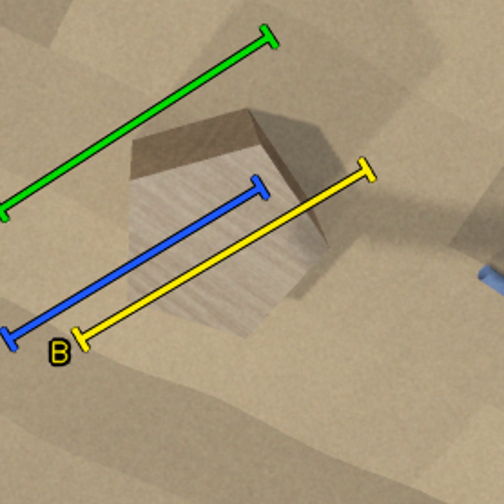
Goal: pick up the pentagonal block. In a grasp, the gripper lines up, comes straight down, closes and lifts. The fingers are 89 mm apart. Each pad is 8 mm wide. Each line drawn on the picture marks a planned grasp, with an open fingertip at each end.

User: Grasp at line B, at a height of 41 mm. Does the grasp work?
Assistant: No
